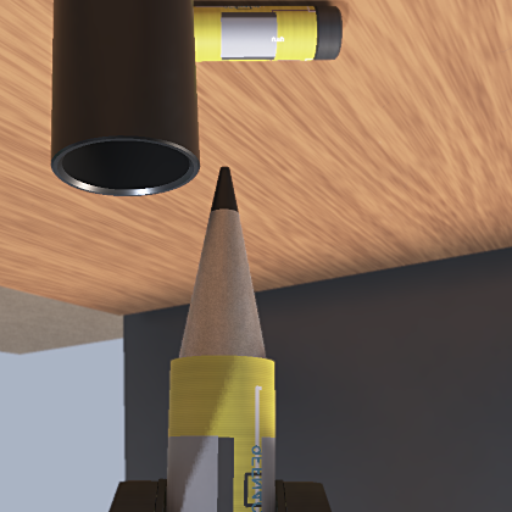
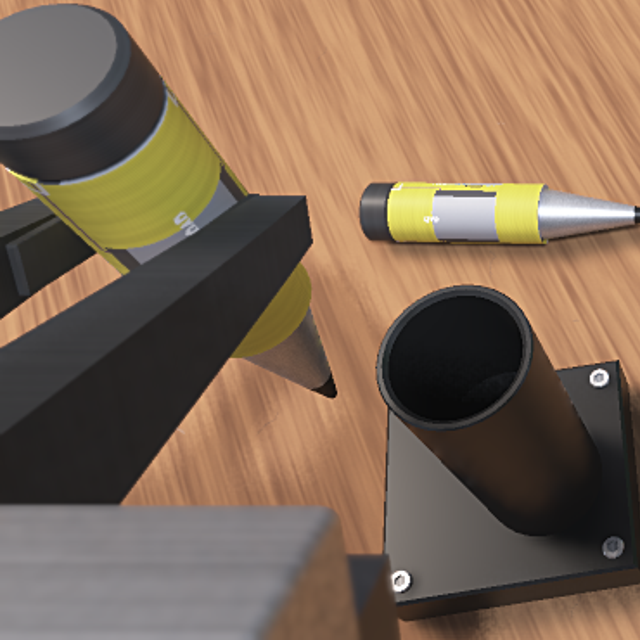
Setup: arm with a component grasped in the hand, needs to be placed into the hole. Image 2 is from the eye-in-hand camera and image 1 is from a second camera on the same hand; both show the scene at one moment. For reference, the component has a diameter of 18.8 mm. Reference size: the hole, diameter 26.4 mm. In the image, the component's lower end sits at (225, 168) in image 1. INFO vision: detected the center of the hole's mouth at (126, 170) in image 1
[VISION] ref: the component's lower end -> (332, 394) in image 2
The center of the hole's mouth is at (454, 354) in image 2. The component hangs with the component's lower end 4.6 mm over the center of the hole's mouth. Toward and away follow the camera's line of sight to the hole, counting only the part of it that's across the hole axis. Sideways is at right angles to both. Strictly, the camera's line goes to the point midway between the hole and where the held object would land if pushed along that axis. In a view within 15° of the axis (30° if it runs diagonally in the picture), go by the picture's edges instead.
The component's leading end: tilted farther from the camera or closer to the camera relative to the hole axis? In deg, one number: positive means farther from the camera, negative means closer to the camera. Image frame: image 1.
0
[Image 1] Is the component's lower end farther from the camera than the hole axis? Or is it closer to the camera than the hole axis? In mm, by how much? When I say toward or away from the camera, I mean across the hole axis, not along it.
closer, 10.5 mm
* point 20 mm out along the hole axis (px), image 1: (127, 262)
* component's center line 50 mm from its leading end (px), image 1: (221, 429)
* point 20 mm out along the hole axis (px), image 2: (421, 308)
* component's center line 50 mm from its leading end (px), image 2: (215, 264)
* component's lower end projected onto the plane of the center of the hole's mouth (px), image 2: (341, 402)
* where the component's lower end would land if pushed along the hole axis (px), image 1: (223, 146)
